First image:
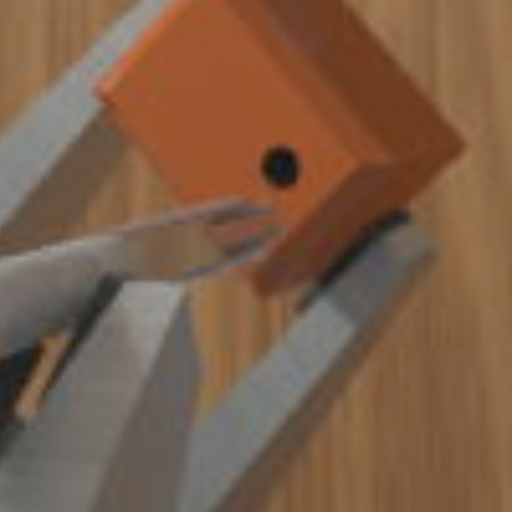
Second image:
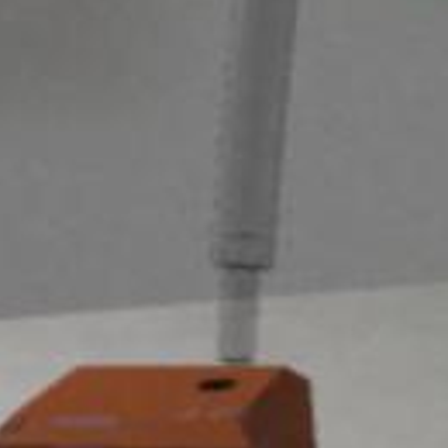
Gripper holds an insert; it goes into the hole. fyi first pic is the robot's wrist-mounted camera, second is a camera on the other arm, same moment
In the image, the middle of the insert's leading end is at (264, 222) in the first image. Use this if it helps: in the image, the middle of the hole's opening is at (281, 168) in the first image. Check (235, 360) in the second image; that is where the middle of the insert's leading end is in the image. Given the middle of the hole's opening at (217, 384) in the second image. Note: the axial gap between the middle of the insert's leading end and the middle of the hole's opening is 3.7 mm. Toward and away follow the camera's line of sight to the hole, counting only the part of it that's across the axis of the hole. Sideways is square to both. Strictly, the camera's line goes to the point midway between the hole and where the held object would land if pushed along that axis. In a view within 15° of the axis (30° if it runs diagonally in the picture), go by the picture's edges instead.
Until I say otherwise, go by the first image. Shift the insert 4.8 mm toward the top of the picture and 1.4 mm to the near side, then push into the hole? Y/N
No. Tilt the insert's rear end 11° to the far side, pivoting on its tip. Then make that move, and push it straight in.
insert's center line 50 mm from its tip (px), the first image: (75, 284)
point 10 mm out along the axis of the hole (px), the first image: (234, 178)
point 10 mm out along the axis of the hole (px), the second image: (208, 290)
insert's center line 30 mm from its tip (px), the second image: (259, 54)
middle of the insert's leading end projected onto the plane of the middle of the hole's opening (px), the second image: (239, 396)
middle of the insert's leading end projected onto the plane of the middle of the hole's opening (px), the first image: (280, 217)

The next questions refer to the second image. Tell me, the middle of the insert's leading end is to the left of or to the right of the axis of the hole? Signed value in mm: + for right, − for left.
2.1

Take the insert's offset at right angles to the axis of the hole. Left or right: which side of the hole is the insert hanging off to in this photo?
right
